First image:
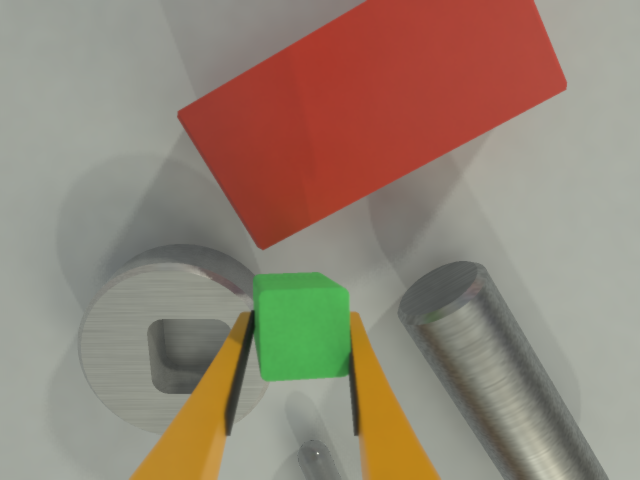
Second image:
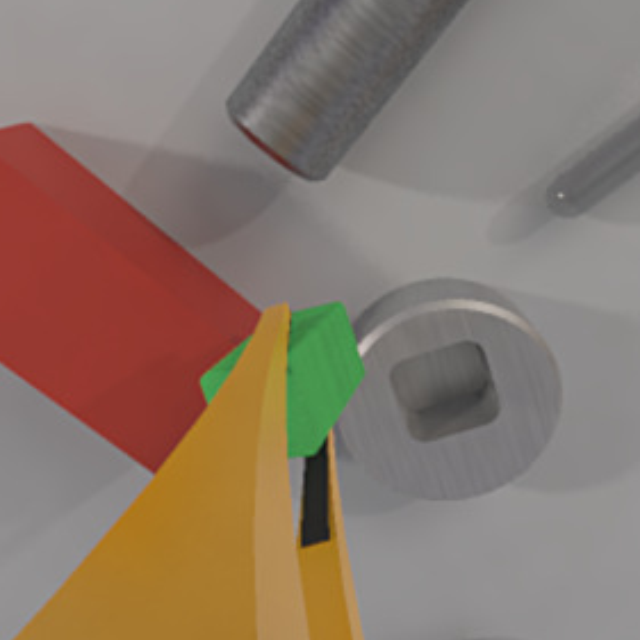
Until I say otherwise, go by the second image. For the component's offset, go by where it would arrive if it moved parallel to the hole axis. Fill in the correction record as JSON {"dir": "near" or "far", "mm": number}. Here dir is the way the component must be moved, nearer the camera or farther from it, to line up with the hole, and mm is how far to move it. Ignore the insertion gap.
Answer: {"dir": "far", "mm": 27.9}

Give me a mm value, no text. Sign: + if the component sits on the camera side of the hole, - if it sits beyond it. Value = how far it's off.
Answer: 27.9

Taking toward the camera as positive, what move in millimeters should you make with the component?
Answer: -27.9 mm

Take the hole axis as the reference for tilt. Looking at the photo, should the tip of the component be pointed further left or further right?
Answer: It should be pointed further left.

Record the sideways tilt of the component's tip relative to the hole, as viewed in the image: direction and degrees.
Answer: Right, 17°

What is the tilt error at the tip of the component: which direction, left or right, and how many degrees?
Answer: Right, 17°

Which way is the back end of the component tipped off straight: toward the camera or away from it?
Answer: The back end is tipped toward the camera.

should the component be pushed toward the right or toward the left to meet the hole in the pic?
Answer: toward the right
